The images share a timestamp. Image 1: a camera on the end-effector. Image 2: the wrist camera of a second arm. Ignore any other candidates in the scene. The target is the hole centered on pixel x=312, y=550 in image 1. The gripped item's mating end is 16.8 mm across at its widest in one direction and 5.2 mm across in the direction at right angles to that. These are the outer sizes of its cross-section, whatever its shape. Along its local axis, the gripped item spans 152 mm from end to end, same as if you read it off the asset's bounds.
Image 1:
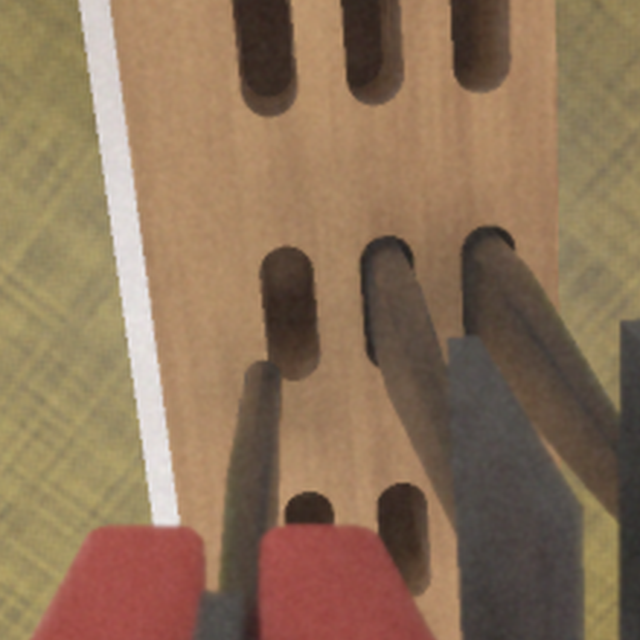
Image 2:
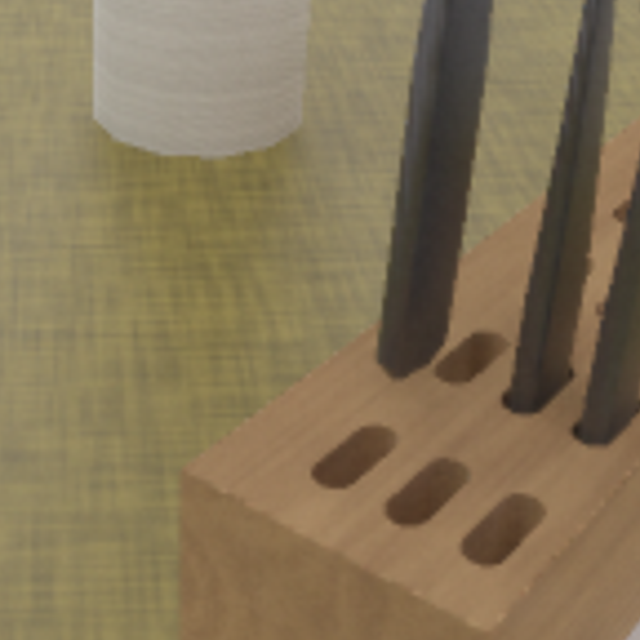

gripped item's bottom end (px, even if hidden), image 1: [263, 413]
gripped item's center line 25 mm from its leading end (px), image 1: [258, 457]
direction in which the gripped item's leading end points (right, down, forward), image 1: [0.05, -0.32, 0.95]
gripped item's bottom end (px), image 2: [408, 368]
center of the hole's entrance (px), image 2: [356, 456]
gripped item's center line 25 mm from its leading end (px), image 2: [427, 239]
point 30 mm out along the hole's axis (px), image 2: [371, 301]
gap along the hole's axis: 2 mm
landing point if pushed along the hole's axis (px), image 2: [407, 379]
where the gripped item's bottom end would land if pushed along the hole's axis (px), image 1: [263, 408]
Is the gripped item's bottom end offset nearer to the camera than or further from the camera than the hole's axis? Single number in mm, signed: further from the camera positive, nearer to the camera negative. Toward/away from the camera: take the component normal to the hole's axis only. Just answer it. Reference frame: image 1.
-23
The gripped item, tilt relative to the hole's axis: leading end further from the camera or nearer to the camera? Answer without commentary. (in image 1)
further
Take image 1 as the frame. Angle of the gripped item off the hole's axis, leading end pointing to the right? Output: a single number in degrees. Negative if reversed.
+1
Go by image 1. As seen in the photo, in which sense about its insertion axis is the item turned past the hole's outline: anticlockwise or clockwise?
clockwise
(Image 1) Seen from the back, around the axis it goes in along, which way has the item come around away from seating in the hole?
Clockwise
